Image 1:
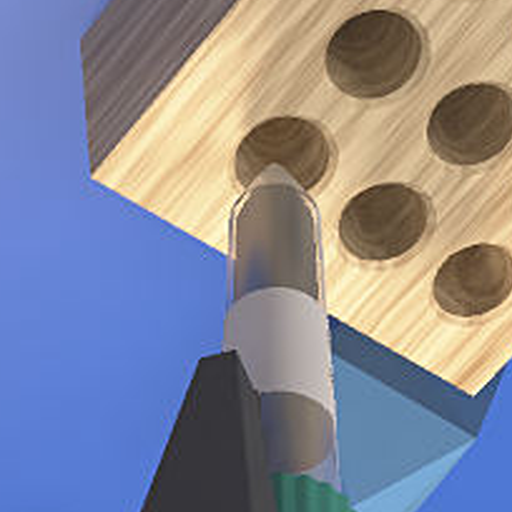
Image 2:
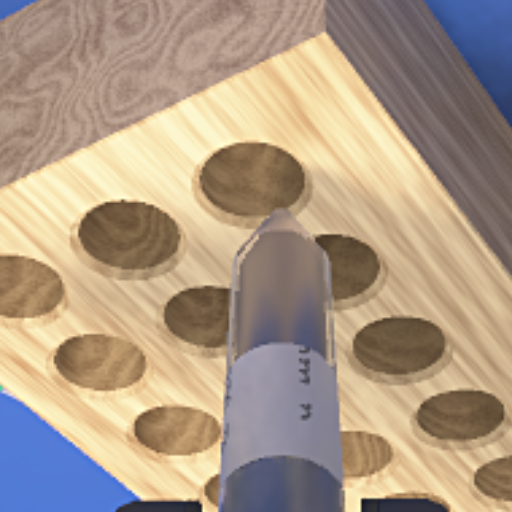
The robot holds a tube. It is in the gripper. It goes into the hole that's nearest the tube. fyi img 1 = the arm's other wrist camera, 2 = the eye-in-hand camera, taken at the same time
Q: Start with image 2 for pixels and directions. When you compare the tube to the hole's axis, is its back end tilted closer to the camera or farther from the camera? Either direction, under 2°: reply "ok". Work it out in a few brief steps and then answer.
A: Tip at (281, 217)
30 mm back along its center line: (281, 370)
If it were straight, that would be at (278, 403)
The difference has a component of 29.5 px closer to the camera
At about 5.24 px/mm, that's 29.5 / 5.24 = 5.6 mm
Its back end leans asin(5.6 / 30) = 11° that way, so its tip points farther from the camera
=> closer

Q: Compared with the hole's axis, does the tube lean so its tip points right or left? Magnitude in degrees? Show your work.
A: Tip at (281, 217)
30 mm back along its center line: (281, 370)
If it were straight, that would be at (278, 403)
The difference has a component of 1.4 px right
At about 8.49 px/mm, that's 1.4 / 8.49 = 0.2 mm
Its back end leans asin(0.2 / 30) = 0° that way
=> 0°

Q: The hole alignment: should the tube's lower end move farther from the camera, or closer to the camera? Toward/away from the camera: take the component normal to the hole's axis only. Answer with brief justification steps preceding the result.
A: Image 2: tip at (281, 217), hole at (252, 186)
Image 1: tip at (274, 172), hole at (283, 163)
Let g be the gap along the axis, d the offset away from image 2's camera, and s the offset to the right in image 2
s ≈ 4.2 mm
In image 2 it looks 4.2 mm out along the axis: 0.71 g + 0.71 d - 0.01 s = 4.2
In image 1 it looks -1.8 mm across the axis (right is positive): 1.0 d + 0.02 s = -1.8
Solving: g = 7.9 mm, d = -1.9 mm
=> farther
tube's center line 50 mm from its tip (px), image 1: (277, 440)
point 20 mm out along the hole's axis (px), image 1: (311, 237)
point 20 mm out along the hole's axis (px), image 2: (247, 295)
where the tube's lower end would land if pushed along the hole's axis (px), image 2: (281, 177)
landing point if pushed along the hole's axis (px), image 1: (265, 145)
